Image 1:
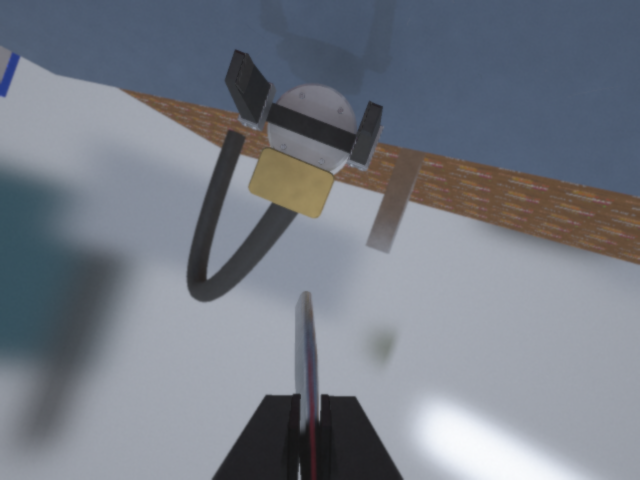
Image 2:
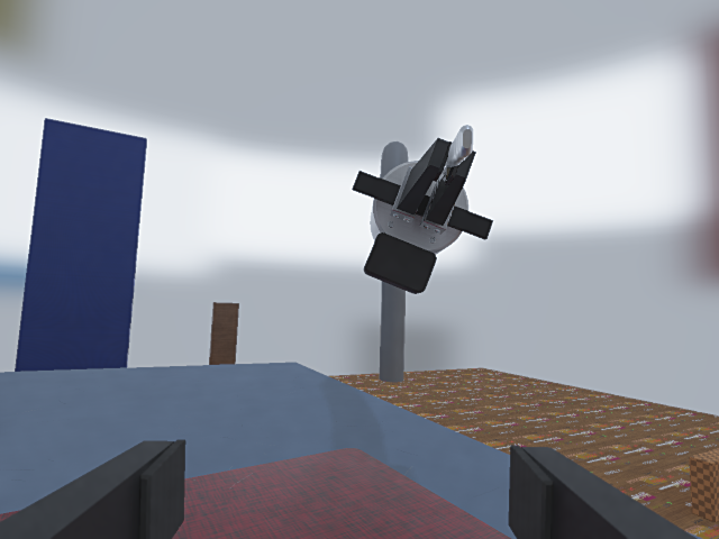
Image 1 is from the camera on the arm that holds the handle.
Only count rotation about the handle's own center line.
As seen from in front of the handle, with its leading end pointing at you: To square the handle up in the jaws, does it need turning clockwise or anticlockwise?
clockwise
